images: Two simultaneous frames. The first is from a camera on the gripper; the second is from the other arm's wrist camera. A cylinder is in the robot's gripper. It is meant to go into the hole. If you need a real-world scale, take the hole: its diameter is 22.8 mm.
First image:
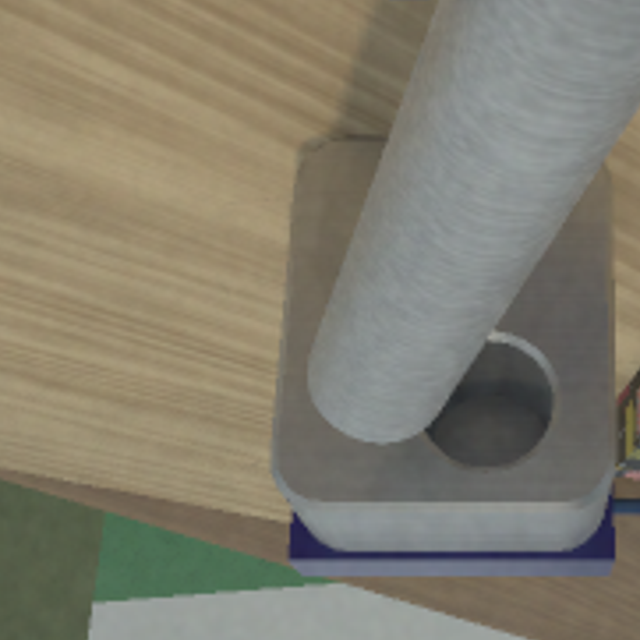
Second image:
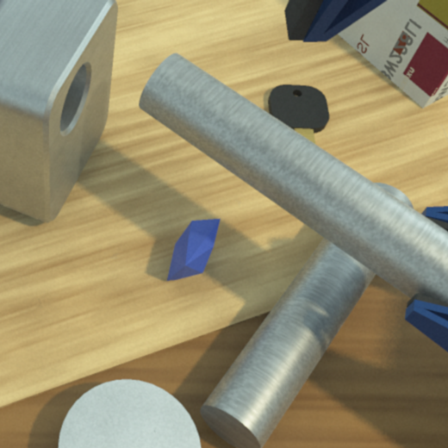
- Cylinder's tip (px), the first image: (378, 376)
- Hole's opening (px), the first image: (486, 400)
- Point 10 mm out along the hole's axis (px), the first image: (484, 381)
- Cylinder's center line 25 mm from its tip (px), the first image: (413, 306)
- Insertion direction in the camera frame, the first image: [-0.06, 0.37, 0.93]
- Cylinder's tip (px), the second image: (159, 81)
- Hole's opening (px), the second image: (76, 99)
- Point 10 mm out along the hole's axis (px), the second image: (104, 109)
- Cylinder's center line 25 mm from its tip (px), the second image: (221, 124)
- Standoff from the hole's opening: 23 mm
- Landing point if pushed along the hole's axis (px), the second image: (95, 60)
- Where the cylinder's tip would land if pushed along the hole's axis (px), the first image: (393, 421)
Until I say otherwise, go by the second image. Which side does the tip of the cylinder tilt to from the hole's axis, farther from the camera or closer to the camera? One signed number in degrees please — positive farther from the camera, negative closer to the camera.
8
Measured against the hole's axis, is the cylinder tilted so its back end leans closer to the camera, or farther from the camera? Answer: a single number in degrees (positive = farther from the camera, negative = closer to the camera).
-8
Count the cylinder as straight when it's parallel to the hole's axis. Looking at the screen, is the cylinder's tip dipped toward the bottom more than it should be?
No
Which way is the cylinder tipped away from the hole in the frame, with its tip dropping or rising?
rising
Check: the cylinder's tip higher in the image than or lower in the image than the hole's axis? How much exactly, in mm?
14 mm higher
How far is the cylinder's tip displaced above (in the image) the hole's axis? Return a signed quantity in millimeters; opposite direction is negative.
14
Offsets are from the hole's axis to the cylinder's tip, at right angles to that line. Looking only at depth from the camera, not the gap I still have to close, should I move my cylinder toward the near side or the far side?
Toward the near side.
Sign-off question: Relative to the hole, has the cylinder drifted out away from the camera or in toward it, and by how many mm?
Out away from the camera, 8 mm
